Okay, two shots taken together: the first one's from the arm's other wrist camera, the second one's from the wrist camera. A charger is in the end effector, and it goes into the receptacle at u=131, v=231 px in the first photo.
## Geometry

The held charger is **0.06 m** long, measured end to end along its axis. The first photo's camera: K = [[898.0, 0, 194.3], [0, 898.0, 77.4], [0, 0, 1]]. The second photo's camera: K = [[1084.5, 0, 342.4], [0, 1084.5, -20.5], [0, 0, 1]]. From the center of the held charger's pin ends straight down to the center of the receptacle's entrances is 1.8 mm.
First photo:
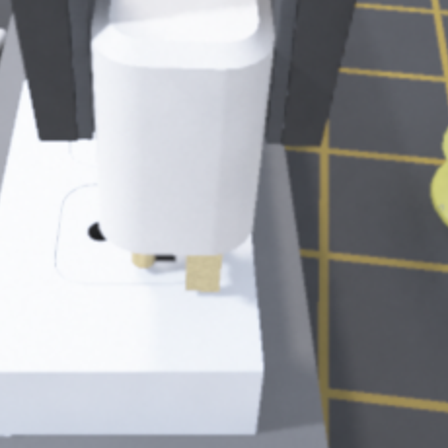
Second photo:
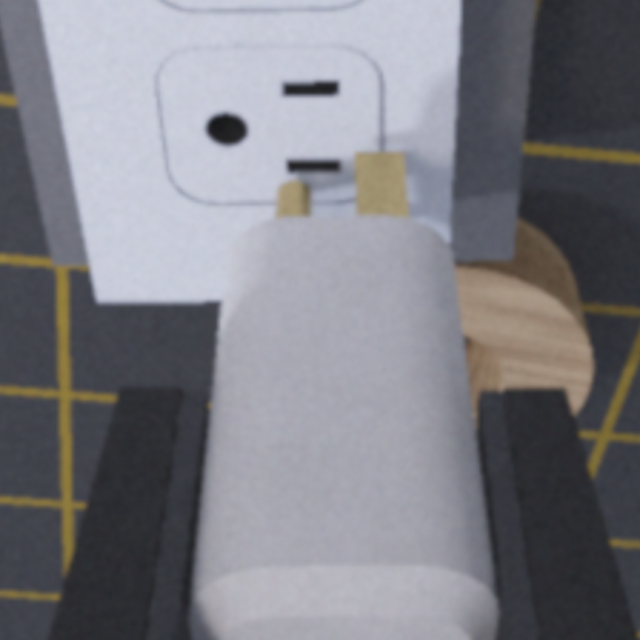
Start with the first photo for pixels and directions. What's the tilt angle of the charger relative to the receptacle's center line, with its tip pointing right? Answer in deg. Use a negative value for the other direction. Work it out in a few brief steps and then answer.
Tip at [174, 261]
50 mm back along its center line: [182, 48]
If it were straight, that would be at [178, 44]
The difference has a component of 3.2 px right
At about 6.56 px/mm, that's 3.2 / 6.56 = 0.5 mm
Its rear end leans asin(0.5 / 50) = 1° that way, so its tip points left
Answer: -1
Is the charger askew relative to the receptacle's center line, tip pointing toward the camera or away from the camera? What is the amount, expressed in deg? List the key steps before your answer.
If it were straight, the charger would be seen about 41° from end-on
It's seen about 39° from end-on
Its rear end leans 41 - 39 = 2° toward the camera, so its tip points away from the camera
Answer: Away, 2°
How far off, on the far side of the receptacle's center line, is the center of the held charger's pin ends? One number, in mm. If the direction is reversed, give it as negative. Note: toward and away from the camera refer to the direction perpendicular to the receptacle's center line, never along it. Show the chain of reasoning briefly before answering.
The first photo: tip at [174, 261], receptacle at [131, 231]
The second photo: tip at [339, 190], receptacle at [272, 128]
Let g be the gap along the axis, d the offset away from the first photo's camera, and s the offset to the right in the first photo
s ≈ 8.2 mm
In the first photo it looks -5.8 mm out along the axis: 0.67 g + 0.74 d - 0.03 s = -5.8
In the second photo it looks 7.3 mm out along the axis: 0.63 g - 0.77 d - 0.11 s = 7.3
Solving: g = 1.8 mm, d = -9.2 mm
Answer: -9.2
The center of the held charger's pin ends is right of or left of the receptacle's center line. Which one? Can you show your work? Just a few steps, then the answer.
Tip at [174, 261], receptacle at [131, 231]
Gap along the axis ≈ 1.8 mm
Pushed straight in, it lands at [174, 267]
Its miss has a component of 42.8 px right
Scale that way ≈ 5.21 px/mm
Offset = 42.8 / 5.21 = 8.2 mm
Answer: Right
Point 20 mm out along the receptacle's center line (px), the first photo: [129, 156]
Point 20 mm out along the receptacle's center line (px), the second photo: [262, 241]
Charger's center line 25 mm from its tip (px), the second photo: [340, 347]
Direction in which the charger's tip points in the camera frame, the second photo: [-0.01, -0.54, 0.84]
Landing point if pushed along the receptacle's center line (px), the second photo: [339, 181]
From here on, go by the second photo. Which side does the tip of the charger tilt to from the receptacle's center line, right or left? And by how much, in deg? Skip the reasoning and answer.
Left, 1°
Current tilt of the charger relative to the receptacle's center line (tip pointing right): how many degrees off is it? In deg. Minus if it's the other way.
-1
